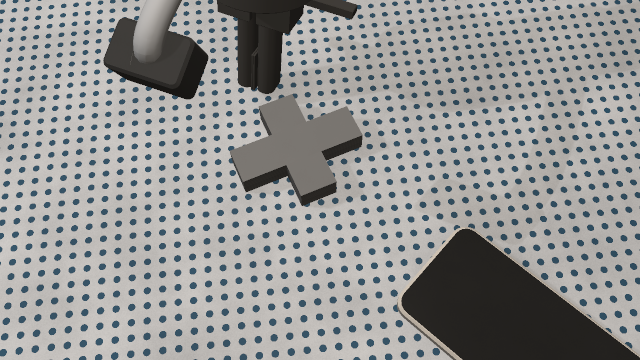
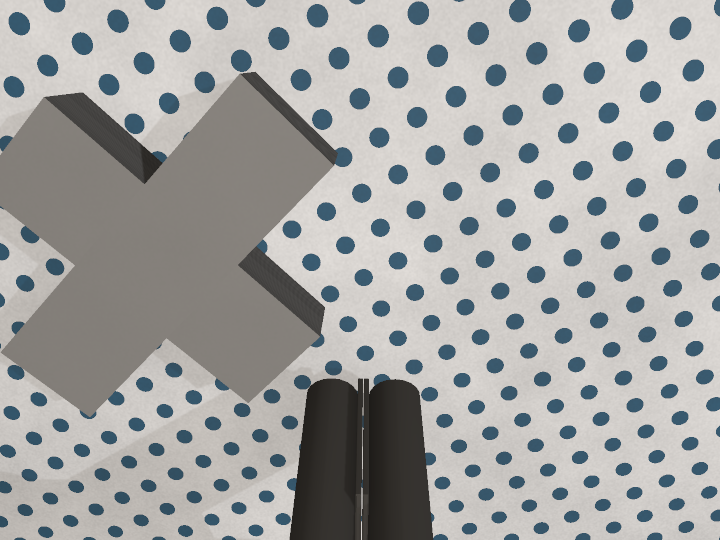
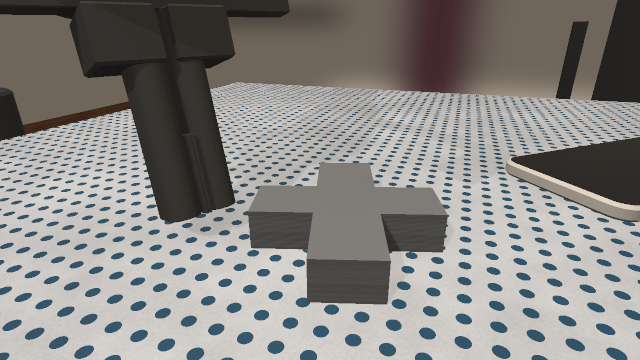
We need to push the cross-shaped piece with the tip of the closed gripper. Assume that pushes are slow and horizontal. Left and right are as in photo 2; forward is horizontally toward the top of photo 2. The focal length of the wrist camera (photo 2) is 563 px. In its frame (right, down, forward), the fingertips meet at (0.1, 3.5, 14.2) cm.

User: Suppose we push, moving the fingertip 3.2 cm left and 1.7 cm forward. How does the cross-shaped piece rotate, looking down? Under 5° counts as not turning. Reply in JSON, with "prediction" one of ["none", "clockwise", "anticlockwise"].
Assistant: {"prediction": "clockwise"}

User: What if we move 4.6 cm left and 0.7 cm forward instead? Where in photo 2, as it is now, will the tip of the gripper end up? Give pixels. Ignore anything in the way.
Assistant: (177, 383)
